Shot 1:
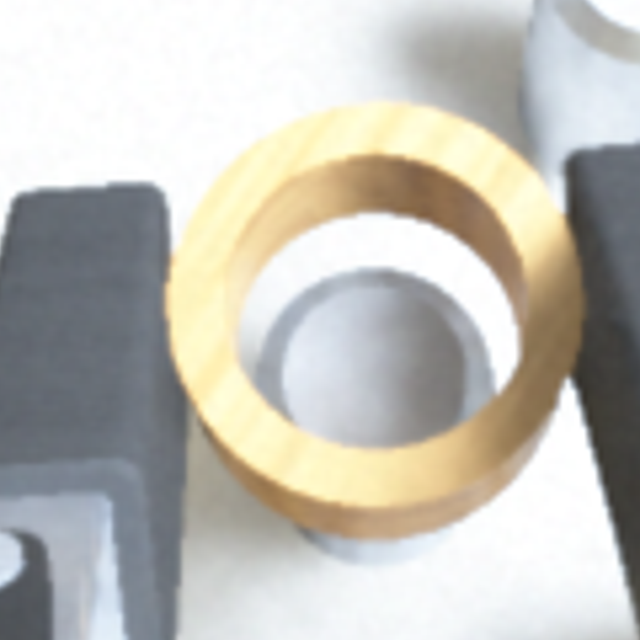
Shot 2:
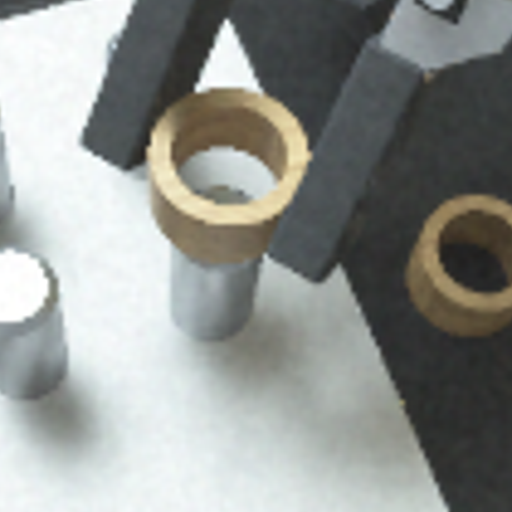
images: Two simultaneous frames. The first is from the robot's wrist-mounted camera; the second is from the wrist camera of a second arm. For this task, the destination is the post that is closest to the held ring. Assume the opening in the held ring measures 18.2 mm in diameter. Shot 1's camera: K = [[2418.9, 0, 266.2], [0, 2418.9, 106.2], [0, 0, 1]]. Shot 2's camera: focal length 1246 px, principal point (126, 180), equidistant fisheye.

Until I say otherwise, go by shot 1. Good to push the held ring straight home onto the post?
Yes. It's lined up and straight, so push it straight on.
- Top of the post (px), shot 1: (375, 376)
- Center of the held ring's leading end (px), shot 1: (375, 350)
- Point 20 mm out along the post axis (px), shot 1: (374, 305)
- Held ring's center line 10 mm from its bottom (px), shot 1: (375, 314)
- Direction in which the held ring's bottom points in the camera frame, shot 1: [0.05, 0.32, 0.95]
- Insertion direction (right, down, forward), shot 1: [0.05, 0.32, 0.95]
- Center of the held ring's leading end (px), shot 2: (224, 196)
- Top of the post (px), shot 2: (220, 222)
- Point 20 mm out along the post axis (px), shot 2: (227, 163)
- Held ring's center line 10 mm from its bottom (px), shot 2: (227, 166)
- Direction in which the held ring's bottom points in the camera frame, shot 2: [0.01, 0.49, 0.87]
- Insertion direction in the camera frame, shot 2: [0.01, 0.49, 0.87]
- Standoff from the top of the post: 9 mm
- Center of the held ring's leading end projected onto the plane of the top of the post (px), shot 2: (220, 221)
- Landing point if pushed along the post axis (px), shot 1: (376, 379)
